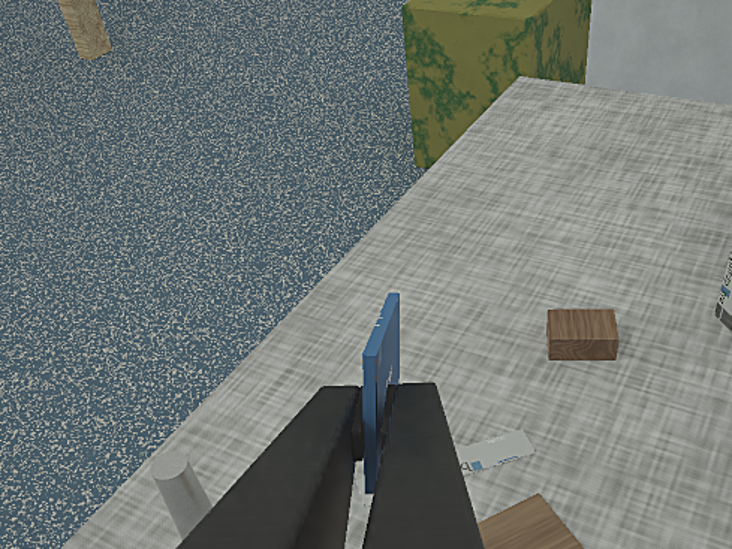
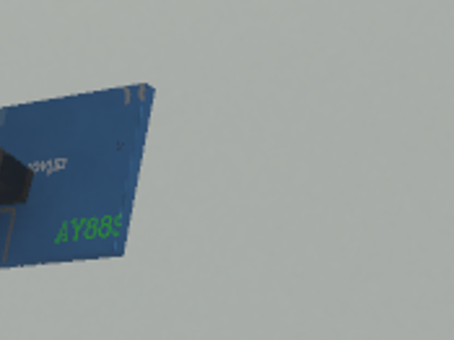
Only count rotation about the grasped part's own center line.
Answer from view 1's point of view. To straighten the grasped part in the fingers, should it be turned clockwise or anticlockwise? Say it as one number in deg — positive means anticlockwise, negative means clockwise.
4

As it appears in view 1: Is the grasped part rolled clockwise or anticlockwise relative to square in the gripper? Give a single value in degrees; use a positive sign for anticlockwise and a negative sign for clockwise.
-4

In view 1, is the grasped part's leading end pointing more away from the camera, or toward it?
Away
